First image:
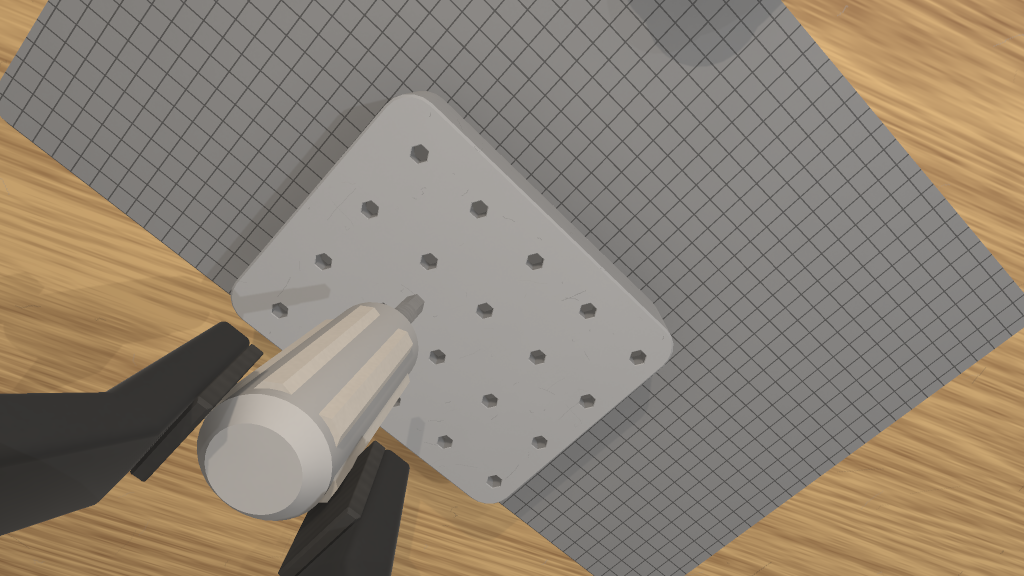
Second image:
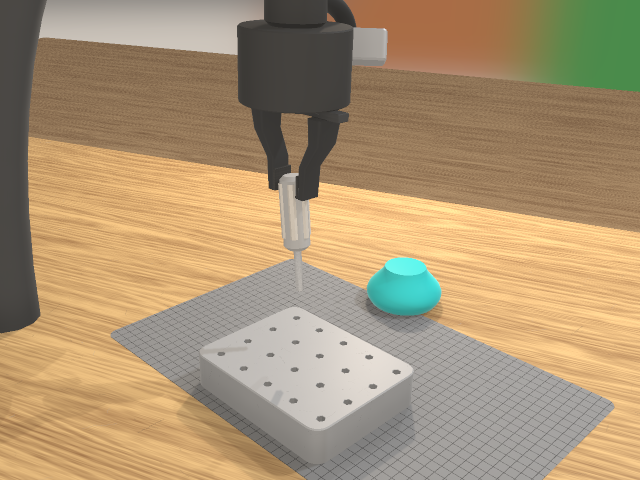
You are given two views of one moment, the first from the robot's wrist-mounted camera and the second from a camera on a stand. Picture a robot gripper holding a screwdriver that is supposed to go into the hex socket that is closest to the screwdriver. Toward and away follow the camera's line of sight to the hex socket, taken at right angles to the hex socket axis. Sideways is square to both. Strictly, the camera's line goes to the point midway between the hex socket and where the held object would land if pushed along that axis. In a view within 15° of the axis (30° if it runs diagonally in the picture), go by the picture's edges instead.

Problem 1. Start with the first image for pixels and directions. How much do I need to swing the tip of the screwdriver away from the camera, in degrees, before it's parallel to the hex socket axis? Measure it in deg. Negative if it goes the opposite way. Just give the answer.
-4

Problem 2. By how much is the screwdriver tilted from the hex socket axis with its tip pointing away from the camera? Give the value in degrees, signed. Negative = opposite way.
+4

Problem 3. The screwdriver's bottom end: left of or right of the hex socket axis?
right

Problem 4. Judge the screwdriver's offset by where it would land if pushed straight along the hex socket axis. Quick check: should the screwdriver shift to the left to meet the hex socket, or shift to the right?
It should shift to the left.

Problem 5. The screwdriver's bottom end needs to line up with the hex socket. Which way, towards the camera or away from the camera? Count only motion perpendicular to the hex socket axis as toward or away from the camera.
away

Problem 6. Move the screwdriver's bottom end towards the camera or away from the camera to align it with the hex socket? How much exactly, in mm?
away, 3.4 mm

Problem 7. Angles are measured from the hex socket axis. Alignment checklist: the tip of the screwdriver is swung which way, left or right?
right

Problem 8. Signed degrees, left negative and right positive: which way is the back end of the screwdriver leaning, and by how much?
-7°
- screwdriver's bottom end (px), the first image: (415, 303)
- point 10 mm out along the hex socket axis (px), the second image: (295, 331)
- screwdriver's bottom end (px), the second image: (299, 290)
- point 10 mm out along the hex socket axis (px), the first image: (424, 271)
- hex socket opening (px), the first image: (428, 262)
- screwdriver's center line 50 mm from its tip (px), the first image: (353, 366)
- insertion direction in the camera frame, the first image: [0.01, -0.35, 0.94]
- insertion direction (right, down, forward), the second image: [-0.01, 0.91, 0.41]
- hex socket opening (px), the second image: (295, 342)
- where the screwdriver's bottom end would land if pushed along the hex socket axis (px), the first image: (437, 256)
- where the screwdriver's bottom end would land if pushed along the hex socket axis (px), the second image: (299, 340)
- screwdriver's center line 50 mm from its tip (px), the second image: (296, 227)

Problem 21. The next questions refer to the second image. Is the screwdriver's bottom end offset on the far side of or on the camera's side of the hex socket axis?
far side

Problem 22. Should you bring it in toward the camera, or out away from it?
In toward the camera
